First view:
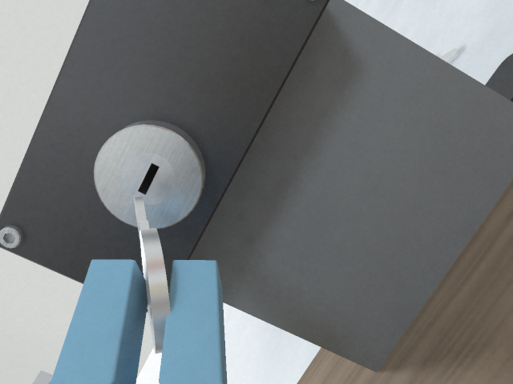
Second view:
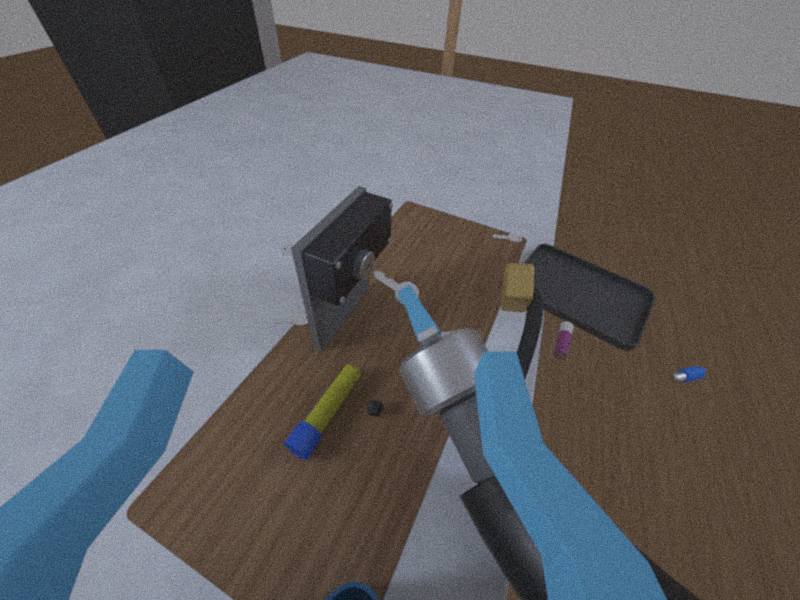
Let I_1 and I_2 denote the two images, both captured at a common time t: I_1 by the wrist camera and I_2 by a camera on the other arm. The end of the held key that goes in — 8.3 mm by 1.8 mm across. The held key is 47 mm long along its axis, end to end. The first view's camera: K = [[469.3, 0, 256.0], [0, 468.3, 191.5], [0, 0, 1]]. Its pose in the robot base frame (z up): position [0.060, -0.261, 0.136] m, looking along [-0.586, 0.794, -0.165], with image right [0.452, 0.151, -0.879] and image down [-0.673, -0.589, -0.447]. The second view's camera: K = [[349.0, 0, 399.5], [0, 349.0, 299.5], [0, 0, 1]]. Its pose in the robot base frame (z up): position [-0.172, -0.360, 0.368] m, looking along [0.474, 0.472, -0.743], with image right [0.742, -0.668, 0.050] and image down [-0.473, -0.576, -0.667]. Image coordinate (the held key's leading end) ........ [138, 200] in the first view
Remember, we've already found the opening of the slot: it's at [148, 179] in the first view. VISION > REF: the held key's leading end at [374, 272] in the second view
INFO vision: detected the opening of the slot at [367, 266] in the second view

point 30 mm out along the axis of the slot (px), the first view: [121, 216]
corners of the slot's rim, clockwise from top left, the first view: [151, 162], [159, 166], [145, 194], [137, 191]
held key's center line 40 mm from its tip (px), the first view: [157, 302]
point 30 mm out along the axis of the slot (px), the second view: [396, 276]
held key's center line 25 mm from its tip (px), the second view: [396, 286]
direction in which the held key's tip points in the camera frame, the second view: [-0.83, -0.56, 0.02]
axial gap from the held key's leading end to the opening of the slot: 9.2 mm
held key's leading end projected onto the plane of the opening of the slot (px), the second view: [366, 268]
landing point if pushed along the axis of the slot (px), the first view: [145, 189]
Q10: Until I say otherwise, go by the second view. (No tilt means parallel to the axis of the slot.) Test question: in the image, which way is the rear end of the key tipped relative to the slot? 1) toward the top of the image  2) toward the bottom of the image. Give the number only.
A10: 2
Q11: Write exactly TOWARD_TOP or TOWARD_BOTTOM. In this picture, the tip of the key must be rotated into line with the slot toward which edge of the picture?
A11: TOWARD_BOTTOM
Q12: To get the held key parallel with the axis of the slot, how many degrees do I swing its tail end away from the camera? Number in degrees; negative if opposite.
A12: -13
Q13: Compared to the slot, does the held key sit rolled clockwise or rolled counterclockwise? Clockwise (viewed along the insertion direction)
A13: counterclockwise
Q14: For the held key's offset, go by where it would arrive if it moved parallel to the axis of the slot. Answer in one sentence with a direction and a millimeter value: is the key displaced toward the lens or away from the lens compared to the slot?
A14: It is displaced 1.8 mm toward the lens.
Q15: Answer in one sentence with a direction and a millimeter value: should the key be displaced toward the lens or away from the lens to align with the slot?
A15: It should be displaced 1.8 mm away from the lens.
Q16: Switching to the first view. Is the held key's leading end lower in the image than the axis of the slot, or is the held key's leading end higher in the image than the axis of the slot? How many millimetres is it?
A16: lower, 3.0 mm
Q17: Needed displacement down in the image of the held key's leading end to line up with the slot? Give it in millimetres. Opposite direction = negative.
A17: -3.0
